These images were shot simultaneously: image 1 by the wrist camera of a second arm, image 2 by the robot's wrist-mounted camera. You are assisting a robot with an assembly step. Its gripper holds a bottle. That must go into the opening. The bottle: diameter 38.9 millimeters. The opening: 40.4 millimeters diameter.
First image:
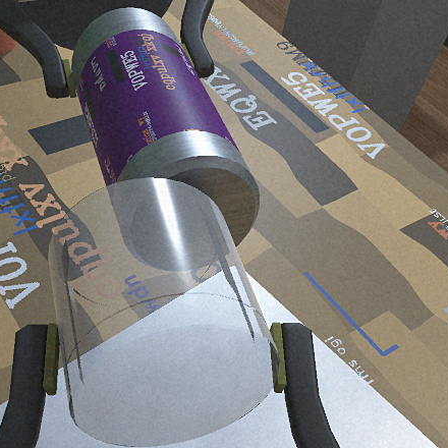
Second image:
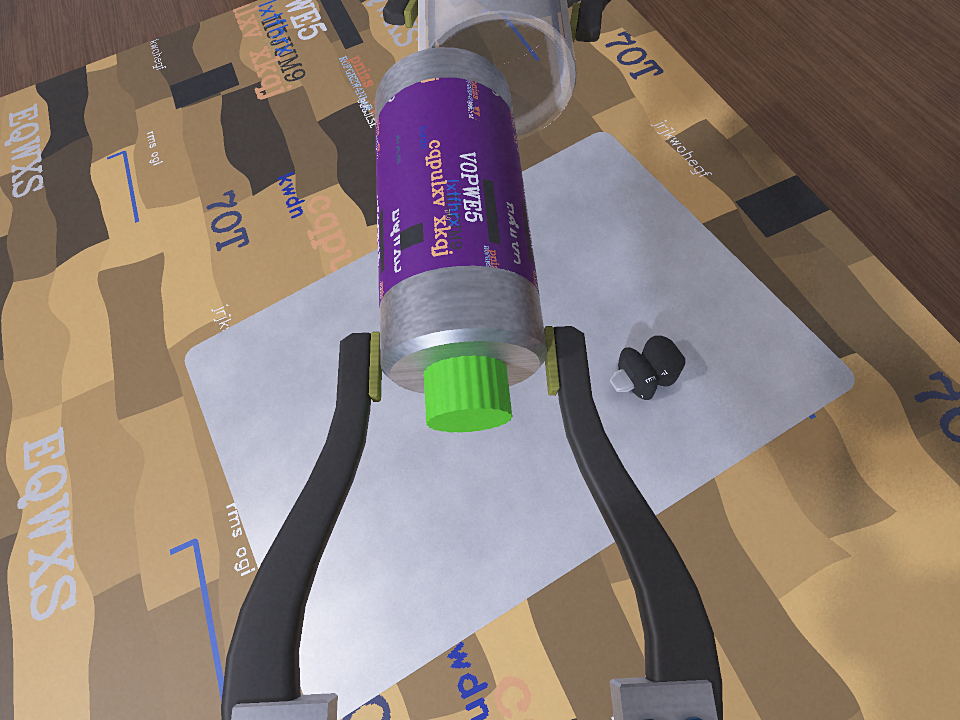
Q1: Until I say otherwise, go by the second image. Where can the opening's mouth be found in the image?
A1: x=497, y=87
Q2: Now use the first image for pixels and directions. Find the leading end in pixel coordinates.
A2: x=194, y=223
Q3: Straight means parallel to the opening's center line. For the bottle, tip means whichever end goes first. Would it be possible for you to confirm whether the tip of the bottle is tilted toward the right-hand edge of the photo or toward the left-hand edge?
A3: It is tilted toward the right-hand edge.
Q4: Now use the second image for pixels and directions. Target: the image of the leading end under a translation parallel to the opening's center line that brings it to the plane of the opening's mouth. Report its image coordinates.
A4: x=442, y=85
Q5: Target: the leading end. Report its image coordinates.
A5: x=443, y=102
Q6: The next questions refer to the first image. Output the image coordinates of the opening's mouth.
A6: x=140, y=252
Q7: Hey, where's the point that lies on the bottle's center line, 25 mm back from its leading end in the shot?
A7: x=170, y=167
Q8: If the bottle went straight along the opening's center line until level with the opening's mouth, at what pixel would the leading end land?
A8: x=199, y=240
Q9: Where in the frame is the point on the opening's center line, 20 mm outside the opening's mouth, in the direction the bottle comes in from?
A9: x=126, y=203
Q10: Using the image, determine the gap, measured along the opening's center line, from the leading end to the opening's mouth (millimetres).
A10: 6
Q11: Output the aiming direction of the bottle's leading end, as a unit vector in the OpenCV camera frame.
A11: [0.28, 0.79, -0.54]
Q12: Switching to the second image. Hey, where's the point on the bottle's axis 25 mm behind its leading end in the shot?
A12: x=448, y=171
